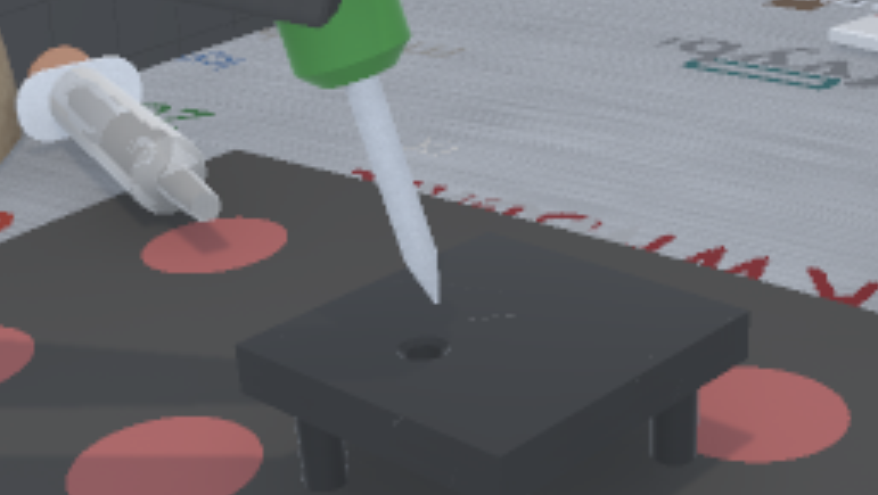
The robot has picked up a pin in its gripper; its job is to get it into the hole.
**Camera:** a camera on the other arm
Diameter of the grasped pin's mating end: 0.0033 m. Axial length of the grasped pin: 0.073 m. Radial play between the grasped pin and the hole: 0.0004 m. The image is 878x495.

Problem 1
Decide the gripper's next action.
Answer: Tilt the pin's top 15 degrees to the right and 5 degrees toward the viewer, pivoting on its leading end. Shift the pin 0.0017 m to the left. Then guide it straight in.
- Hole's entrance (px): [423, 348]
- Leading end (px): [437, 302]
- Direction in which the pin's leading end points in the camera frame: [0.25, 0.85, 0.46]
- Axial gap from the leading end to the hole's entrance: 0.0048 m
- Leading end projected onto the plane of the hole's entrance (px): [440, 346]
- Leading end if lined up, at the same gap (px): [420, 304]
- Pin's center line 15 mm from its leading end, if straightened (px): [427, 158]
